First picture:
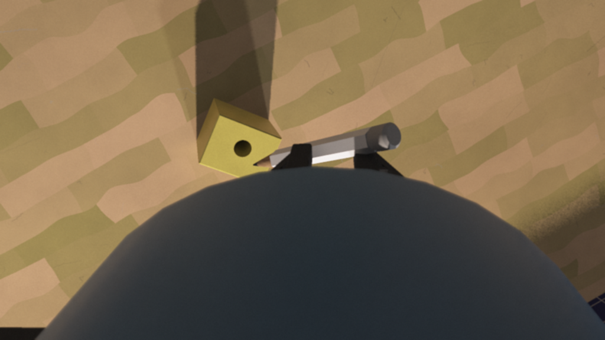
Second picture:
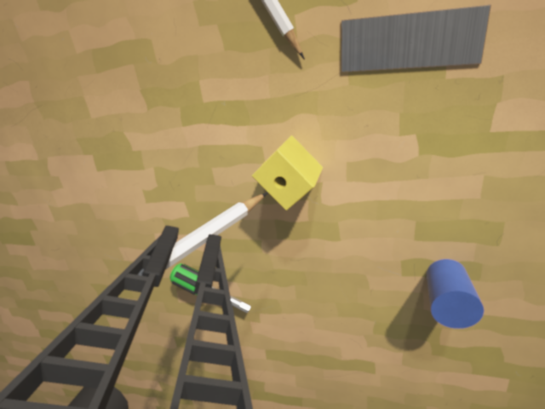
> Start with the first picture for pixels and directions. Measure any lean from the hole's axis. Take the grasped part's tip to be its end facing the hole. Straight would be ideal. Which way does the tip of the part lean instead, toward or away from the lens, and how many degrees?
Away from the lens, 14°

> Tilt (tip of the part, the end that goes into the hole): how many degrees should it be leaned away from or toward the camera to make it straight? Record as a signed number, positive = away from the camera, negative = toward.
-14°

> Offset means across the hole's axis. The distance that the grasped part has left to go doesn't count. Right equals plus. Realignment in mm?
-1.9 mm

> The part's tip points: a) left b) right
a

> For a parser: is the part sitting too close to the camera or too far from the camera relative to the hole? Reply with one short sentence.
It is too far from the camera.

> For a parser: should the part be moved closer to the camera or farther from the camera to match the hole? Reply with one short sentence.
It should be moved closer to the camera.
